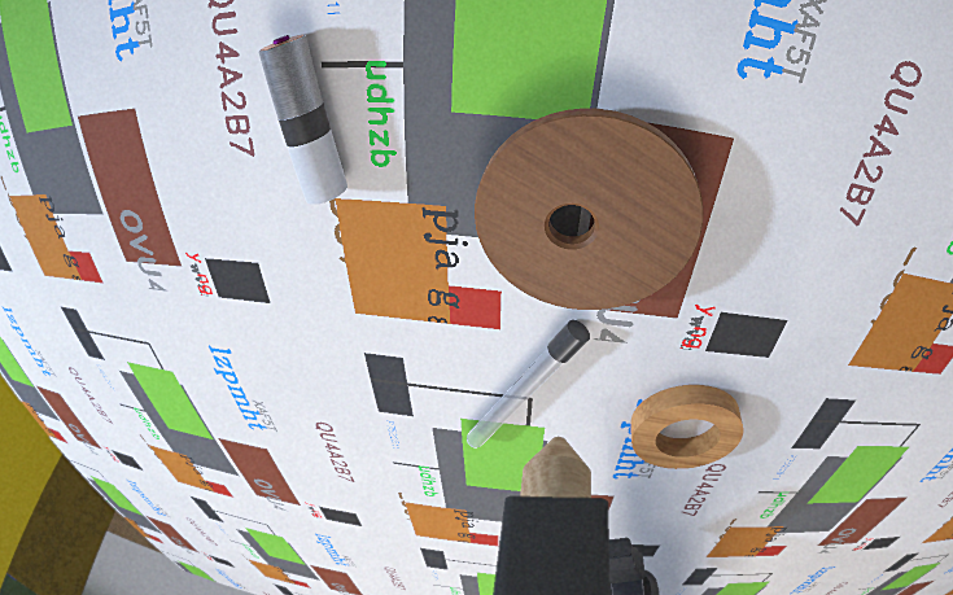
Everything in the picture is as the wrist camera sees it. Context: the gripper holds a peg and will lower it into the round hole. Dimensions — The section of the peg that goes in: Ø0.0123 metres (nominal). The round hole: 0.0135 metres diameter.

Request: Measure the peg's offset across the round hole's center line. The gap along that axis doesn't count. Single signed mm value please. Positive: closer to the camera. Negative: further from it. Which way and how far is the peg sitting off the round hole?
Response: -1.0
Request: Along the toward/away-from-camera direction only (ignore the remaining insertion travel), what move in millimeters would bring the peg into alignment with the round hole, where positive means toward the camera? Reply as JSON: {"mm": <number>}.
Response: {"mm": 1.0}
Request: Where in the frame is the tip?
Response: (558, 440)
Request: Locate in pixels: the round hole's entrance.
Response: (571, 227)
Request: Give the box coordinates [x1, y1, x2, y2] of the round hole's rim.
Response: [548, 206, 595, 246]
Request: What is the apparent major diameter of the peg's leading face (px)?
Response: 14 px
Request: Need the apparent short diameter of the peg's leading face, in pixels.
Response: 8 px
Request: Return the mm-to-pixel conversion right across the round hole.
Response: 3.5
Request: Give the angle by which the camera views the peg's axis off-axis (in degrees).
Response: 55°
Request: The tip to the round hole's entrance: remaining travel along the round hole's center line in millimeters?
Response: 72.4 mm
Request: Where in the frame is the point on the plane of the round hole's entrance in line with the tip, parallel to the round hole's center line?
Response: (571, 229)
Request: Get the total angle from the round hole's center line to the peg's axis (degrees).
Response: 0°
